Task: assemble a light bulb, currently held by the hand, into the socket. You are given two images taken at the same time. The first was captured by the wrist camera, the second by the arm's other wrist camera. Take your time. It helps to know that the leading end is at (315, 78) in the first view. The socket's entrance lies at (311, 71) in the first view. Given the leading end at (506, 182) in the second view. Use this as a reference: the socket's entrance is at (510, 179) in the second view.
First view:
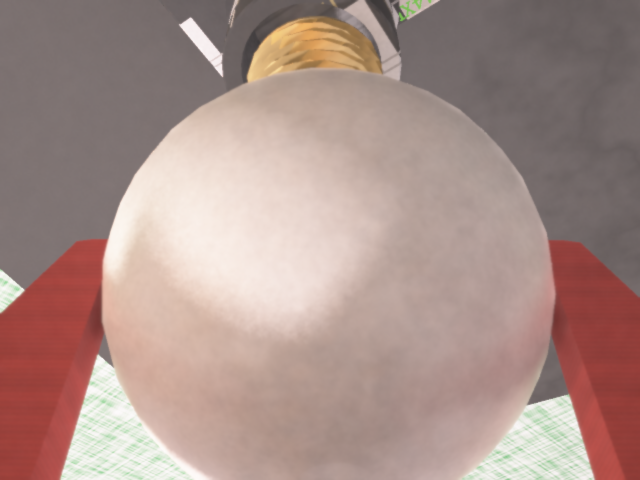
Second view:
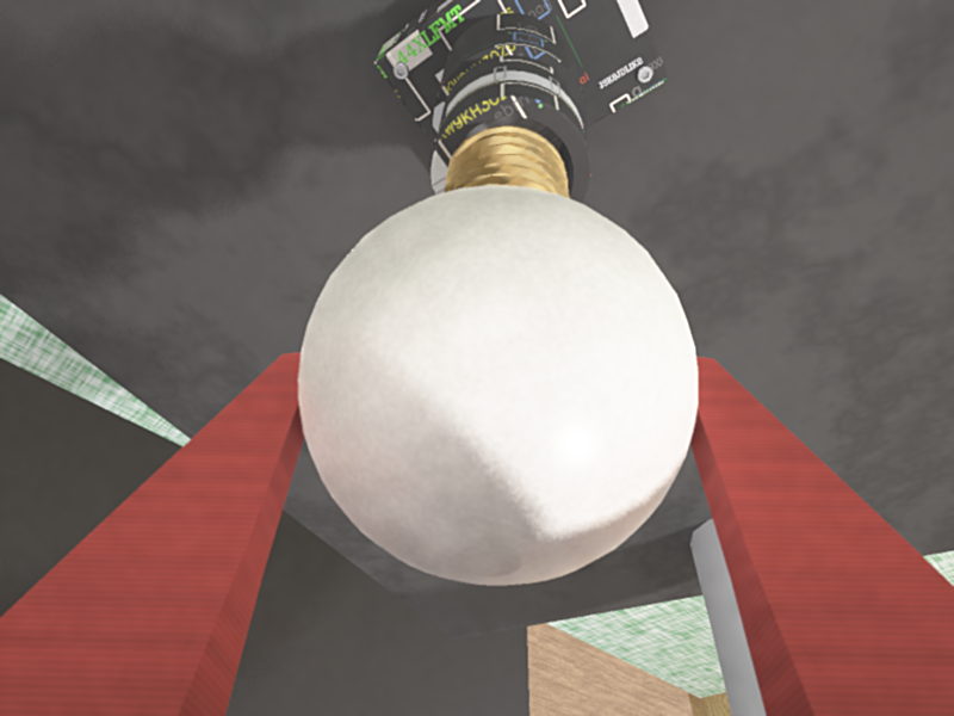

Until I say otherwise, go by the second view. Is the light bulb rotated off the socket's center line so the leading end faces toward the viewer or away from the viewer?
Toward
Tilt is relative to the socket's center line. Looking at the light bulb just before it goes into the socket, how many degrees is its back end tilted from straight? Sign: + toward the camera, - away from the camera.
-2°
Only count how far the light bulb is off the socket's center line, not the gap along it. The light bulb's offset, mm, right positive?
-0.8 mm
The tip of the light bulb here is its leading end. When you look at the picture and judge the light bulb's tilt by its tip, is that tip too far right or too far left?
The tip is too far right.
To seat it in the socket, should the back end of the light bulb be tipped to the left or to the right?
right
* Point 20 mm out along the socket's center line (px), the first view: (310, 127)
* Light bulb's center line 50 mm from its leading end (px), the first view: (324, 248)
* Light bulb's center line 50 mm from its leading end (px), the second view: (498, 344)
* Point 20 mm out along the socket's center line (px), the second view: (511, 228)
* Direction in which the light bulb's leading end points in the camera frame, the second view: [0.06, -0.71, 0.70]
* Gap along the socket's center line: 2.0 mm
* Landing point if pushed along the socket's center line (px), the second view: (506, 177)
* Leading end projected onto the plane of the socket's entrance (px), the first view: (315, 73)
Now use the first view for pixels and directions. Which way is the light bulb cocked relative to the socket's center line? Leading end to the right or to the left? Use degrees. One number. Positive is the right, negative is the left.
-2
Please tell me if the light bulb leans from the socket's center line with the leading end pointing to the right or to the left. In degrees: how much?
Left, 2°
